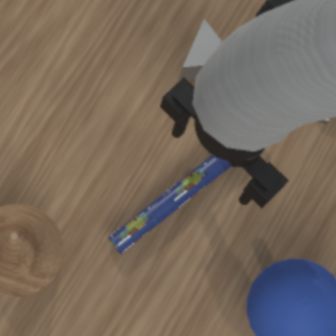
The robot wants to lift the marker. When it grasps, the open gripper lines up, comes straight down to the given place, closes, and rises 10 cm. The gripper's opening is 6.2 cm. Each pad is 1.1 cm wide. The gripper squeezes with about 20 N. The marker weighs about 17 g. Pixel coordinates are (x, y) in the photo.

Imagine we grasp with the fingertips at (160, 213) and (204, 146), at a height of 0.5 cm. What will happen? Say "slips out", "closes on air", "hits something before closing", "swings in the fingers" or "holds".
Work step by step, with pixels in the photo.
Way in: a finger hits the marker at (157, 210).
Answer: hits something before closing
